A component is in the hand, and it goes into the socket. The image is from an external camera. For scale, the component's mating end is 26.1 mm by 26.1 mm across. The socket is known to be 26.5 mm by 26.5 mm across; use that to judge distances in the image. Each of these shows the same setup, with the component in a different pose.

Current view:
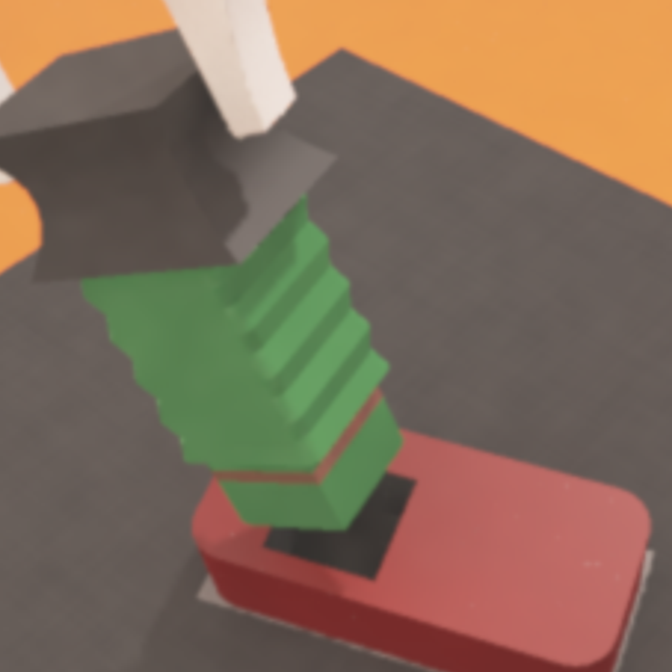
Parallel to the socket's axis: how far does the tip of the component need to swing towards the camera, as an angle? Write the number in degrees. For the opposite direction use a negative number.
-25
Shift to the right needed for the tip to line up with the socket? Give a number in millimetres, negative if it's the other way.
2
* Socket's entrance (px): [340, 513]
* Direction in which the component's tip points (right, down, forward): [0.37, 0.75, 0.54]

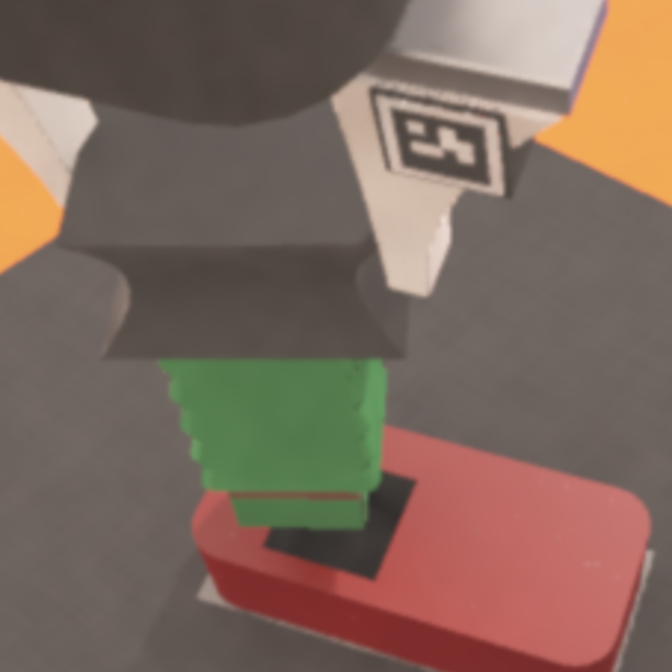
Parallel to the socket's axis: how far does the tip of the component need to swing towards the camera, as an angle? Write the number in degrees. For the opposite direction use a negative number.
0
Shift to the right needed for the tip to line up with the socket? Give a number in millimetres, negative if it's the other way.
5
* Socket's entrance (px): [340, 513]
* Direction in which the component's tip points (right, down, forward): [0.06, 0.54, 0.84]

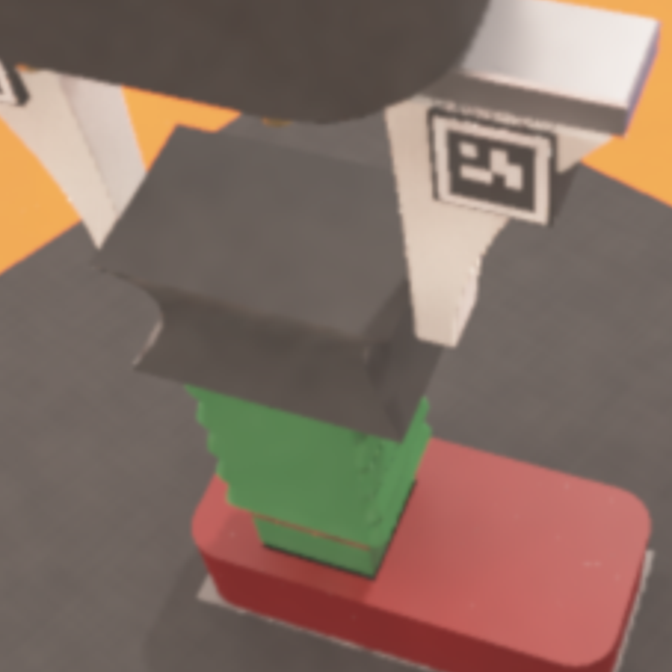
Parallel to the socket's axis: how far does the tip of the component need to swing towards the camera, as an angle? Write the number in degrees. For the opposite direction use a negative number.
0
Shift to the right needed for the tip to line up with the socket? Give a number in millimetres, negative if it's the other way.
0
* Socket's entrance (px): [340, 513]
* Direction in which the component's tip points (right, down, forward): [0.07, 0.53, 0.85]

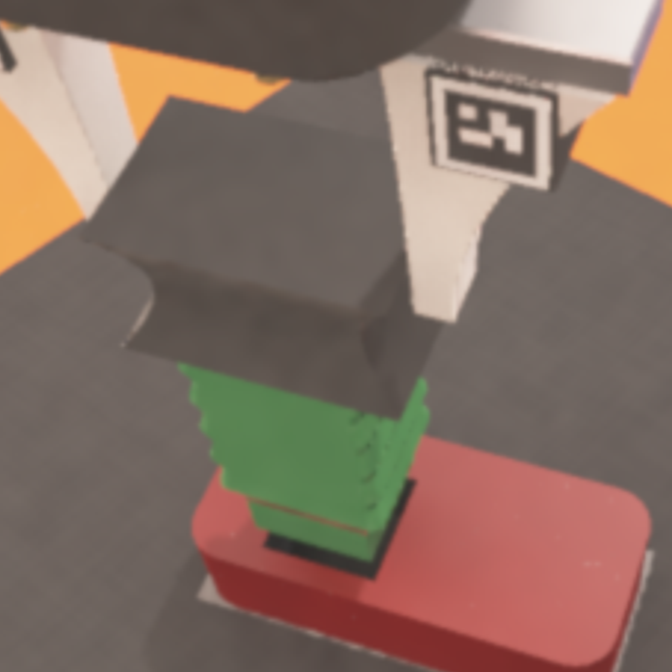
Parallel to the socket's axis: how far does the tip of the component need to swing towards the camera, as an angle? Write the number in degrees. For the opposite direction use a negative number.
0
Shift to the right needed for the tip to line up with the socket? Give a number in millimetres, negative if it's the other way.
0
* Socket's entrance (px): [340, 513]
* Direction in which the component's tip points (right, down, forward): [0.07, 0.53, 0.85]

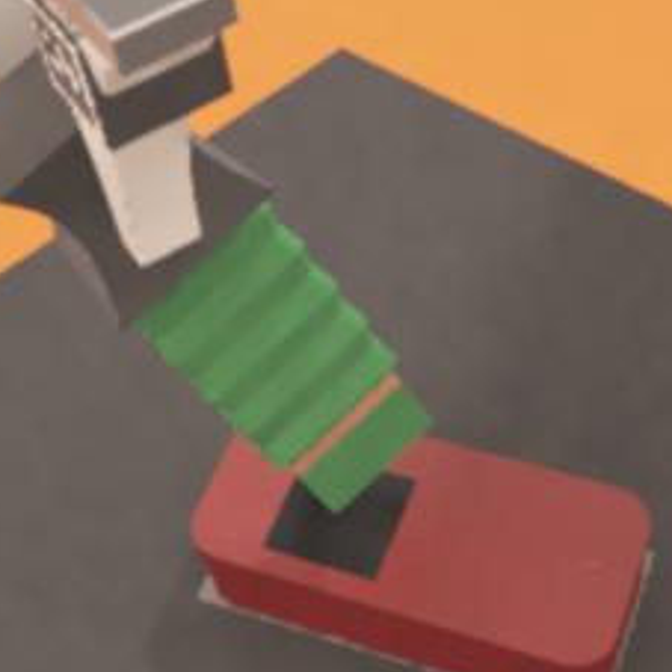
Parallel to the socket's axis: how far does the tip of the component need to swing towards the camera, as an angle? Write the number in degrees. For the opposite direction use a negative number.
-18
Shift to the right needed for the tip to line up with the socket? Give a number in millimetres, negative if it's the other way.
-7
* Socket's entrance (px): [340, 513]
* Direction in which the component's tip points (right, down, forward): [0.54, 0.60, 0.59]

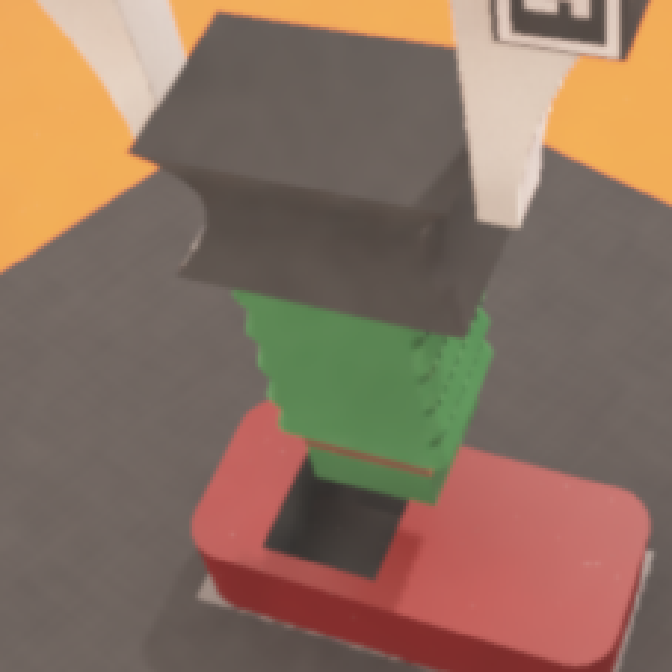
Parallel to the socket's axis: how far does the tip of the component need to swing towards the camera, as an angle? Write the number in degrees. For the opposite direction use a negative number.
-1
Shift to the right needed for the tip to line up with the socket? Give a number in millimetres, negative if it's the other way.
-15
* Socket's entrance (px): [340, 513]
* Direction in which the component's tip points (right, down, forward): [0.12, 0.54, 0.83]

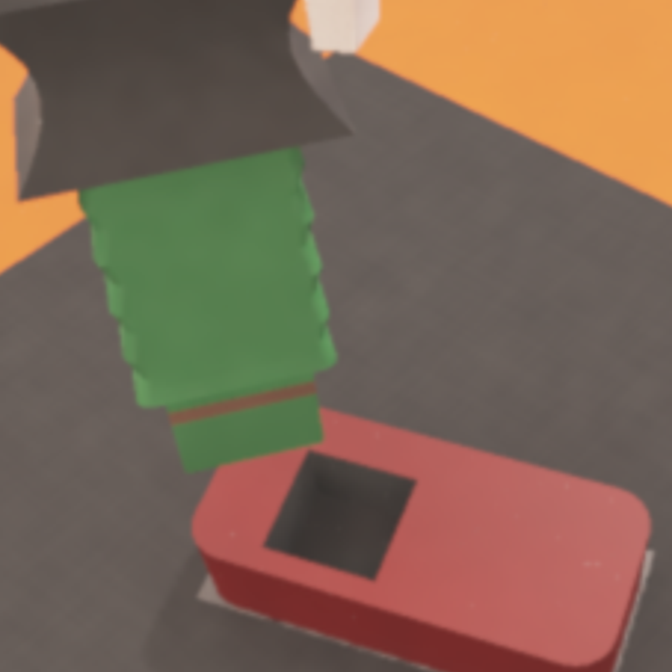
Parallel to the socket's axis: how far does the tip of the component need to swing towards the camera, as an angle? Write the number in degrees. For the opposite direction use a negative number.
-14
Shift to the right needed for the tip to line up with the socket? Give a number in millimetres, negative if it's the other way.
13
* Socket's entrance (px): [340, 513]
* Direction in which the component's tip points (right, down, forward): [0.09, 0.72, 0.69]

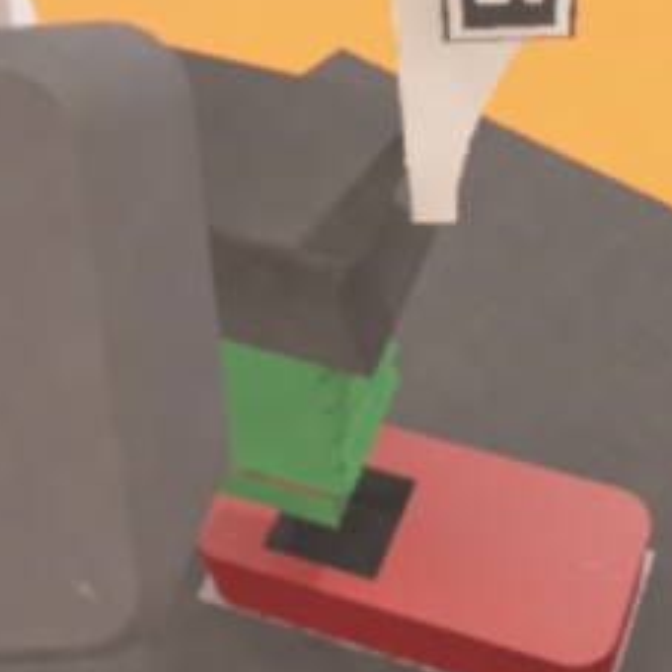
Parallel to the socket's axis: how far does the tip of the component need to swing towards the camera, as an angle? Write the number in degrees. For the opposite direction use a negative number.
1
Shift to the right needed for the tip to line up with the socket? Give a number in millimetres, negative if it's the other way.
5
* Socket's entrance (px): [340, 513]
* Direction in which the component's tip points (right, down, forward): [0.04, 0.52, 0.85]
